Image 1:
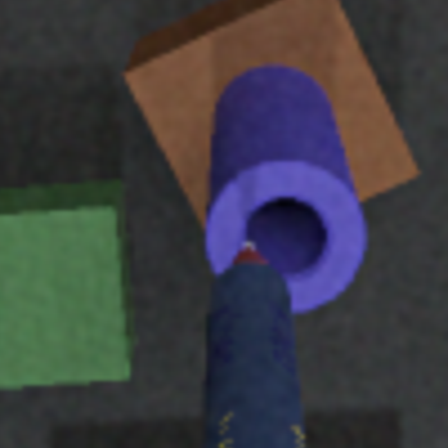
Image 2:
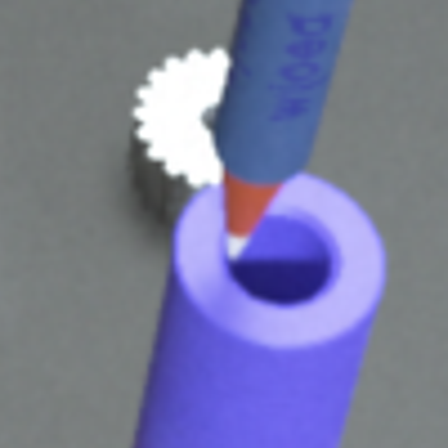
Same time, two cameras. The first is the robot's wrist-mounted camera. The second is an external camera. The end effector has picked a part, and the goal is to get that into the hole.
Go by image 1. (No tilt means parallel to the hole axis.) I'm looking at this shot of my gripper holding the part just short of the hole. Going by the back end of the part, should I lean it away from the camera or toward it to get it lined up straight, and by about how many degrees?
Toward the camera, 2°
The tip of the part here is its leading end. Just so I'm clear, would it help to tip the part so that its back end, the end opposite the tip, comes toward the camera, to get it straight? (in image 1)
Yes
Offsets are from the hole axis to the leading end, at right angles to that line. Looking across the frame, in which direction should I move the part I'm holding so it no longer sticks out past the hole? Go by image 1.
To the right.
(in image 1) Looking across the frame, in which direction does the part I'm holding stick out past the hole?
To the left.
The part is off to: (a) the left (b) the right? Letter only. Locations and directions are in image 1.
a
